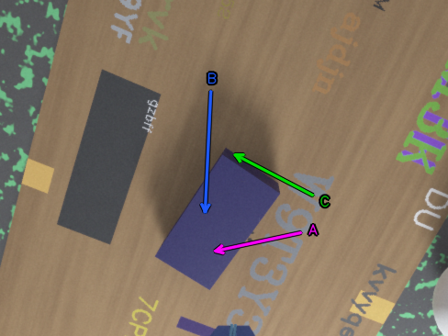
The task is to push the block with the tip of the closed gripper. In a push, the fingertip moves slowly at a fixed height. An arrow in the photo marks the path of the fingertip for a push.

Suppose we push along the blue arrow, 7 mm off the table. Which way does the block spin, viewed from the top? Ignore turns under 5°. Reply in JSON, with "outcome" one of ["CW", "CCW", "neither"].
{"outcome": "neither"}
